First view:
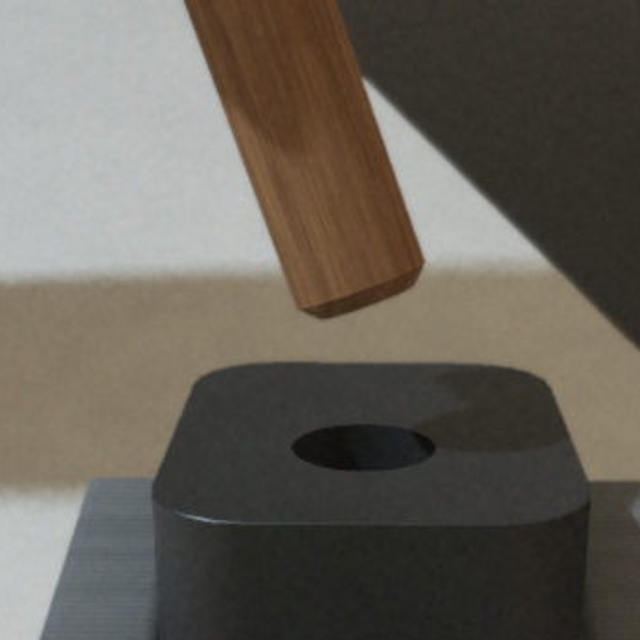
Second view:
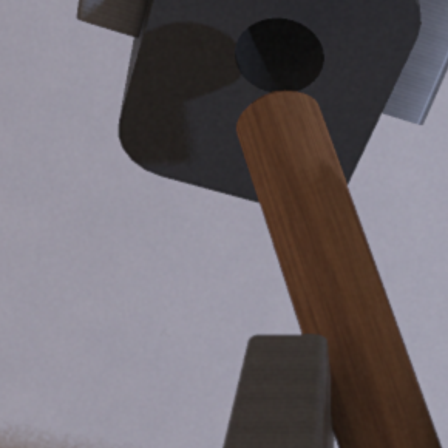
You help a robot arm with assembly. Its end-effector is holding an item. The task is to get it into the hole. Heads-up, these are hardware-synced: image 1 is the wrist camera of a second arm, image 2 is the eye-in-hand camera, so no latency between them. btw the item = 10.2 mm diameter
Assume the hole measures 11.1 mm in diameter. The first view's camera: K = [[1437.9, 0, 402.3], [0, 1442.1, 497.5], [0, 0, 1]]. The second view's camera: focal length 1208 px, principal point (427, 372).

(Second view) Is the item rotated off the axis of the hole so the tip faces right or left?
Left
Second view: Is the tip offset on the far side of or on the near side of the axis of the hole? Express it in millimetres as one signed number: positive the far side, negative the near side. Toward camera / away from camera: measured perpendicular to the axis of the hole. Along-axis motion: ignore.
0
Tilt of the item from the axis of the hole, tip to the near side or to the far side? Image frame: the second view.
Near side
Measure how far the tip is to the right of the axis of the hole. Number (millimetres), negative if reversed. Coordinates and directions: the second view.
0
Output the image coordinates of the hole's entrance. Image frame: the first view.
(363, 446)
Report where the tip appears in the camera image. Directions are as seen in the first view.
(367, 302)
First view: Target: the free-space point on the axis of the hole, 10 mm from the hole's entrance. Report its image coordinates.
(364, 319)
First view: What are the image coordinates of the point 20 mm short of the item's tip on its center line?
(272, 36)
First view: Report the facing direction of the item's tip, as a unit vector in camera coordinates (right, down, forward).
[0.33, 0.92, 0.22]
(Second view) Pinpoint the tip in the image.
(275, 112)
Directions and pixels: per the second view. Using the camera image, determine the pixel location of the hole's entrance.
(279, 56)
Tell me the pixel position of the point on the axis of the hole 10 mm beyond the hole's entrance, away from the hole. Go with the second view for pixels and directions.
(277, 105)
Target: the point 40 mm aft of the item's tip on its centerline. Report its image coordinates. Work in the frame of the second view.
(375, 406)
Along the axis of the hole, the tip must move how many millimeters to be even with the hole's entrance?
11 mm
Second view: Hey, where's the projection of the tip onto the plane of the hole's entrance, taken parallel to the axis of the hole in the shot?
(277, 56)
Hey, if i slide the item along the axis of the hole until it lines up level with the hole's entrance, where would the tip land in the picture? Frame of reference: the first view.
(366, 446)
